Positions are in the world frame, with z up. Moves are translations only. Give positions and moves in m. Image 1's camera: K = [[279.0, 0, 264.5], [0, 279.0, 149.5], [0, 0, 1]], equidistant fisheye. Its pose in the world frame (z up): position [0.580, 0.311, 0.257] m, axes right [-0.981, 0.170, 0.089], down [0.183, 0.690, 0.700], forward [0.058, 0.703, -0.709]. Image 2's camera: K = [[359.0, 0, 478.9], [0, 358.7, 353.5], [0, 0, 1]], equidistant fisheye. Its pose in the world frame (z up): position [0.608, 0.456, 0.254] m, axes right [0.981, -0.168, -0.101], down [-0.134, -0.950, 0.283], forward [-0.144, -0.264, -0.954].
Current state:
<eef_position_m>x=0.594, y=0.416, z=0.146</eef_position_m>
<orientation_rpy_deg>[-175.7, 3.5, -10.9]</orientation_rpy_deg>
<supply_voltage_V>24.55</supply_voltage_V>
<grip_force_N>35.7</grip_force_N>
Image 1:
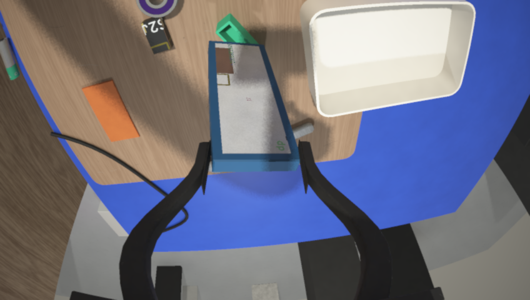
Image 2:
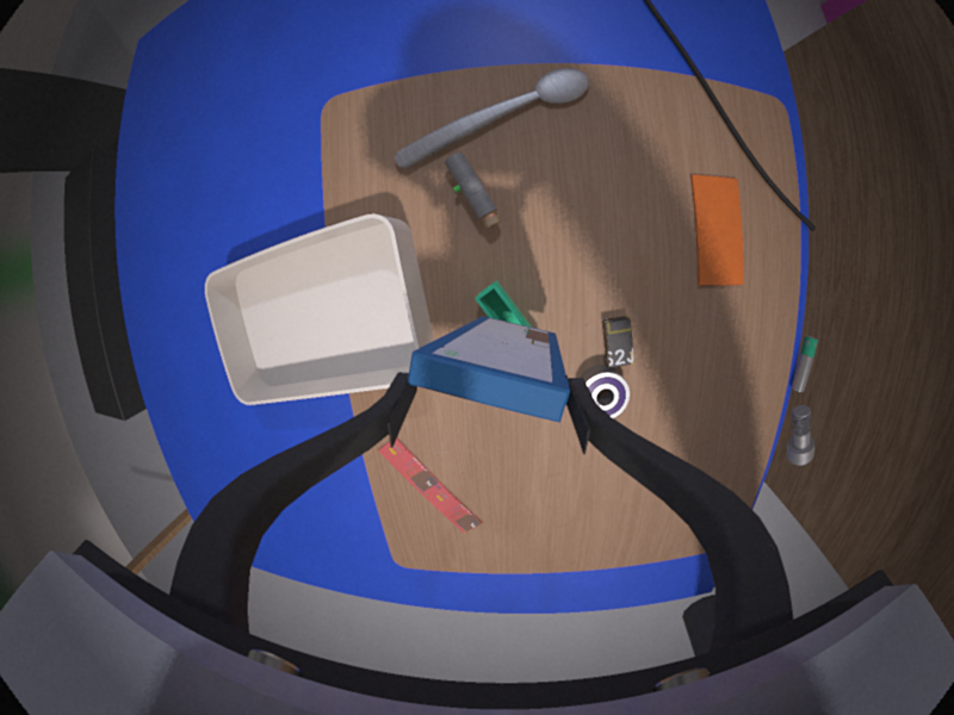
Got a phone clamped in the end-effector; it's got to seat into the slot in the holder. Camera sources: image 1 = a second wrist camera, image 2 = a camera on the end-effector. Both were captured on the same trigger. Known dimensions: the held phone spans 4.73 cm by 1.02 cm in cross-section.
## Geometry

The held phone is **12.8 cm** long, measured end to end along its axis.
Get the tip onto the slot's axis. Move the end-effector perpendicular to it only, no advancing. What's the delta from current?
x=-0.005, y=0.005, z=0.000
